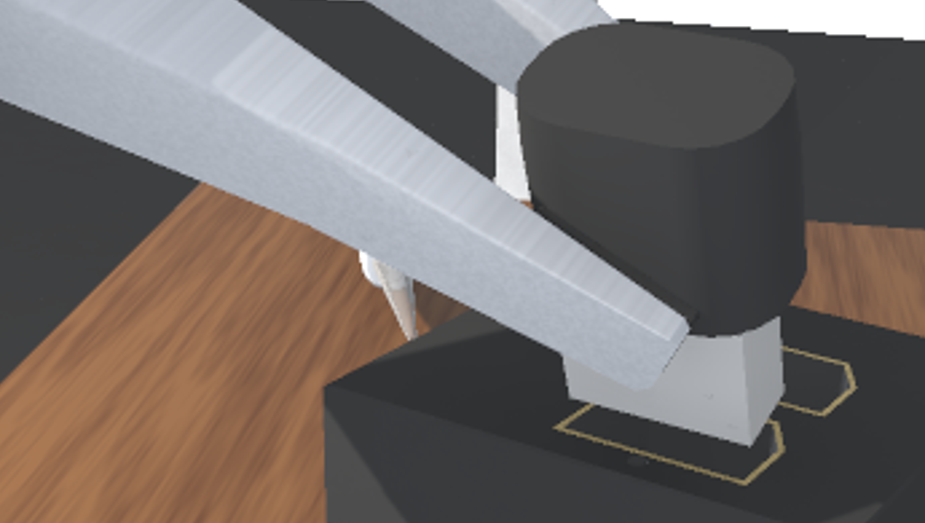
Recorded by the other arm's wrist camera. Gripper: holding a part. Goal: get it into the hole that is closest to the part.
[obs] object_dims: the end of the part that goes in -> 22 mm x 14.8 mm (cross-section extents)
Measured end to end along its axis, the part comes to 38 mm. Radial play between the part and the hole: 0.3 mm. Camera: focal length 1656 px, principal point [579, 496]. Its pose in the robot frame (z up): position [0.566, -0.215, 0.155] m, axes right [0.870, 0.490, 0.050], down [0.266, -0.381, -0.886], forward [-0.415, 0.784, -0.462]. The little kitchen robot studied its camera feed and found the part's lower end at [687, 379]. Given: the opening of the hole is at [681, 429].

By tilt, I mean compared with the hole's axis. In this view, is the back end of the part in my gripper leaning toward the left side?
Yes

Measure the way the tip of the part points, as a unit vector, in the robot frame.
[0.00, 0.37, -0.93]

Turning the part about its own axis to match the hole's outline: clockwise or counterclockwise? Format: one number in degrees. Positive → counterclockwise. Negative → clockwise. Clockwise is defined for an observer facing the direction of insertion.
-1

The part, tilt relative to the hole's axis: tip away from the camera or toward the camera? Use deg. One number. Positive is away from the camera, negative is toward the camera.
20

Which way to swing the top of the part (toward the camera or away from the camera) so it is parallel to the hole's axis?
Away

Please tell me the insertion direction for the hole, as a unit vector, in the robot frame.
[0.00, 0.00, -1.00]

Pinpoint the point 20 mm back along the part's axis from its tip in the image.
[670, 236]

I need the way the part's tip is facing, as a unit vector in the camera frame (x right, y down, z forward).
[0.13, 0.68, 0.72]

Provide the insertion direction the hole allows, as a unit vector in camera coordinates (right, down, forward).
[-0.05, 0.89, 0.46]

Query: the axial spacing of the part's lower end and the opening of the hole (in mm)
6.3

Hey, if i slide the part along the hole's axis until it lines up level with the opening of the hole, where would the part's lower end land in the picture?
[683, 429]

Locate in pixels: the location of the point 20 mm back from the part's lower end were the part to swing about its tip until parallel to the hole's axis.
[702, 205]
